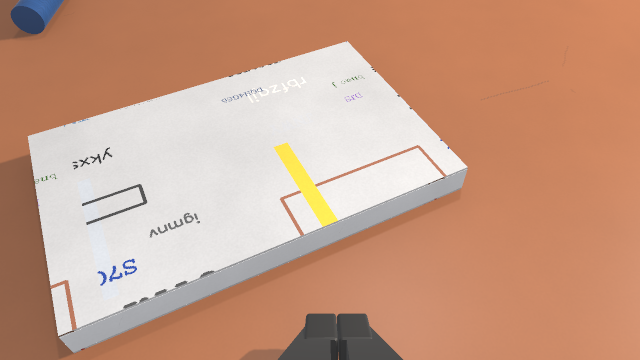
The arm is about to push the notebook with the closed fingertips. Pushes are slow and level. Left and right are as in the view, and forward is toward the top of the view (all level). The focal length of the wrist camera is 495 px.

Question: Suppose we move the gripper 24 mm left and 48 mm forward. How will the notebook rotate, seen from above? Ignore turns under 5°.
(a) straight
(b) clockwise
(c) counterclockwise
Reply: a
